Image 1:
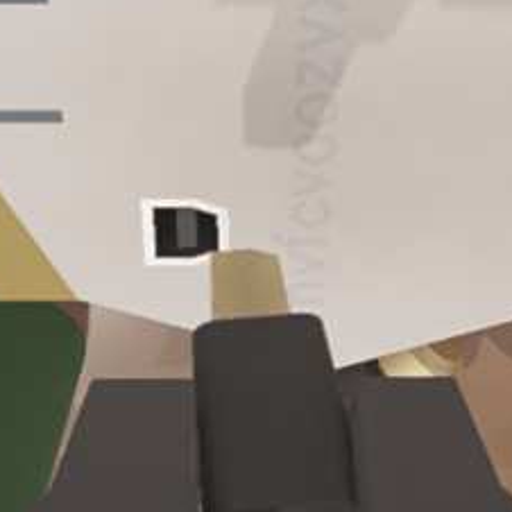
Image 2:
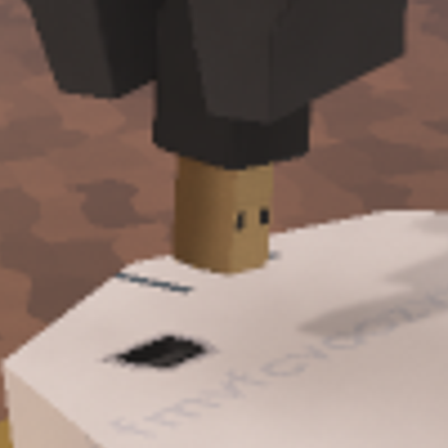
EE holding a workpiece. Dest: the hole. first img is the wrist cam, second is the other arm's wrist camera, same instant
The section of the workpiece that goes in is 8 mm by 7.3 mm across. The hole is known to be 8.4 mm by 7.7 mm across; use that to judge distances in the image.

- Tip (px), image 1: (243, 277)
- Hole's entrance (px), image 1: (186, 232)
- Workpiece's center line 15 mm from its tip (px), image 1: (261, 386)
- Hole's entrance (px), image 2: (164, 353)
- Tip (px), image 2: (223, 263)
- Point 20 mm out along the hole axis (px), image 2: (145, 171)
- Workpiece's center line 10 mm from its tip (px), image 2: (229, 170)
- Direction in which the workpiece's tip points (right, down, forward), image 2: [-0.09, 0.93, 0.35]
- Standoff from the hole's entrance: 10 mm
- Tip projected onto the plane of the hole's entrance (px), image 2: (231, 354)
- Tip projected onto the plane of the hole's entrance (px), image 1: (243, 210)
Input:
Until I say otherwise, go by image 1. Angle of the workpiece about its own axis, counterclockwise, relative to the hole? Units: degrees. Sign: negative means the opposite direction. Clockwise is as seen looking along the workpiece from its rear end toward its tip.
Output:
0.0
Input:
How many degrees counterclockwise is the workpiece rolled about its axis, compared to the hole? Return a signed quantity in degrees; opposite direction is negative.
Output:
0.0
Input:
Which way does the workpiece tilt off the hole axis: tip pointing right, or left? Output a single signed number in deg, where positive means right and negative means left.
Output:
-5.9
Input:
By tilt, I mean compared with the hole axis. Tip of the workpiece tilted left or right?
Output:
Left
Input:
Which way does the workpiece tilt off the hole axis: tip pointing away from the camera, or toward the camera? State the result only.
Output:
Away
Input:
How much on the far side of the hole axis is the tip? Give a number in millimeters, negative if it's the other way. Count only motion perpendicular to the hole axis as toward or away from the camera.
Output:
-4
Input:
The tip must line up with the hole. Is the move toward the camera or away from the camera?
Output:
Away
